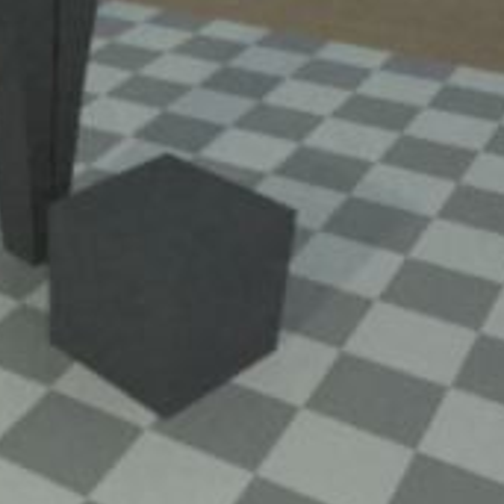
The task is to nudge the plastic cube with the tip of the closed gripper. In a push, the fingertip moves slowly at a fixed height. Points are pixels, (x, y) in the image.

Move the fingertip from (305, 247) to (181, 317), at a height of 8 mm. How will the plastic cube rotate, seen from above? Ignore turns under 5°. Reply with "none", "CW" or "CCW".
none
